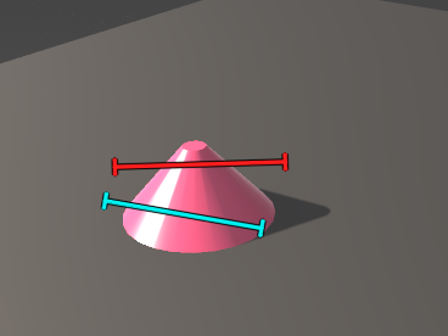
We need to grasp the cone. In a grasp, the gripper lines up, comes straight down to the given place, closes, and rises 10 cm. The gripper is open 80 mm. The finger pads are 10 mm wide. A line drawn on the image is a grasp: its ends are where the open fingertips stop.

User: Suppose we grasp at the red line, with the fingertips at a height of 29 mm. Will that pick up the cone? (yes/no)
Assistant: no
